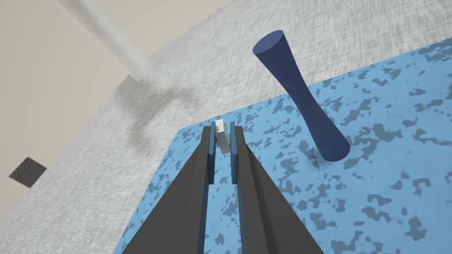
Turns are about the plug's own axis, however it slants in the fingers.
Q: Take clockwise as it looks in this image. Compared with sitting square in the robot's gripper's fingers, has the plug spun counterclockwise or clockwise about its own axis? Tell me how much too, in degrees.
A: 16° counterclockwise
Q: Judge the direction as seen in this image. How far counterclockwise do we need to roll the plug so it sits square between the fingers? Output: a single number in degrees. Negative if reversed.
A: -16
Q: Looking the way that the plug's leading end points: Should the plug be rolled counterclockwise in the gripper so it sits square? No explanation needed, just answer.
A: no
